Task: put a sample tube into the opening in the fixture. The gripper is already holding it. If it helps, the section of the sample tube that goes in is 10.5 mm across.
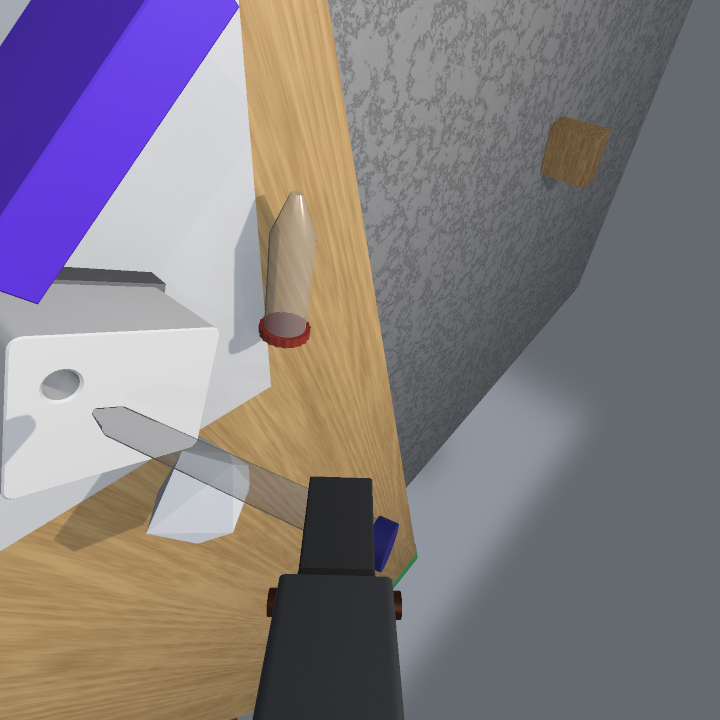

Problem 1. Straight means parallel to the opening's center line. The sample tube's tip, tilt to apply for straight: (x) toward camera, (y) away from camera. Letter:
y

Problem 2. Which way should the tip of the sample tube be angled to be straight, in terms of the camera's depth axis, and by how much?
Away from the camera, 4°

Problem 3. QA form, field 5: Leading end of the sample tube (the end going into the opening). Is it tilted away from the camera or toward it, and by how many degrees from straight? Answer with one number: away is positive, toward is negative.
-4°

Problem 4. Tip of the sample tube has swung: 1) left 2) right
1

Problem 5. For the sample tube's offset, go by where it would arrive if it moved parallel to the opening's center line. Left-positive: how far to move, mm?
2.2 mm

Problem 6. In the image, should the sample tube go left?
Yes
